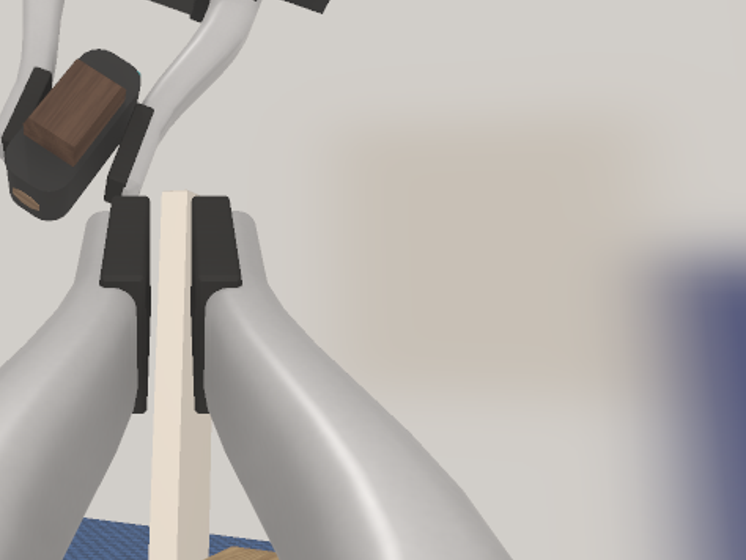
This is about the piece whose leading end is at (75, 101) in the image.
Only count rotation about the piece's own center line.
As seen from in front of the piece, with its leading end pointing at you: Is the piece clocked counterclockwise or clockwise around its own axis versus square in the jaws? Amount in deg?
14° clockwise

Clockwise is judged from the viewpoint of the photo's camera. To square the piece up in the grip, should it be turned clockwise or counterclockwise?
counterclockwise

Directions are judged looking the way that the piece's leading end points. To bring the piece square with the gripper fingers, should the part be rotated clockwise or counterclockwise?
clockwise
